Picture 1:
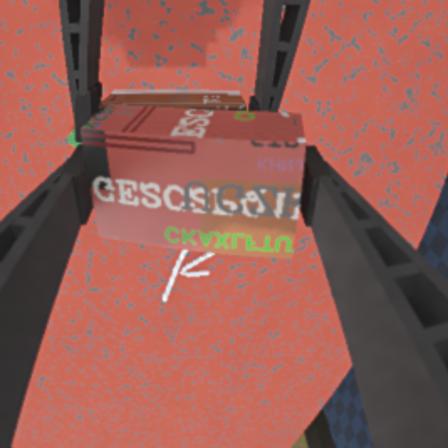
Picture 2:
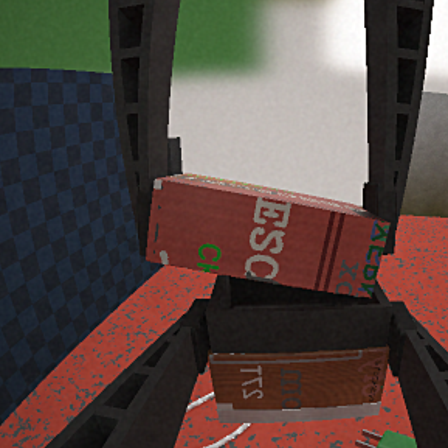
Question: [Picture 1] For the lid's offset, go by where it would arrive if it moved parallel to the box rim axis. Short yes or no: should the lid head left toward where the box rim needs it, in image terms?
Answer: Yes
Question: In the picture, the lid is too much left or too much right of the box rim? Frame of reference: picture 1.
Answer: Too much right
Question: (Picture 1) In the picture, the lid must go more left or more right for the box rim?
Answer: More left
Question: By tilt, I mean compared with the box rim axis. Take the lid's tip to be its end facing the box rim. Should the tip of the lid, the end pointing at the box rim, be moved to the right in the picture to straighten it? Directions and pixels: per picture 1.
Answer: No
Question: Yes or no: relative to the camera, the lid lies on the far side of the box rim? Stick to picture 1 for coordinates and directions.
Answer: No
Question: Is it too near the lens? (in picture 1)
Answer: Yes
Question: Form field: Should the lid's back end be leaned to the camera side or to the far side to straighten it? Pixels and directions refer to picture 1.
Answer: The back end should be leaned 8° to the camera side.
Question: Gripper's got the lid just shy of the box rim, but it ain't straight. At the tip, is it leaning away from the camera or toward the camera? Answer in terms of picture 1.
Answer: Toward
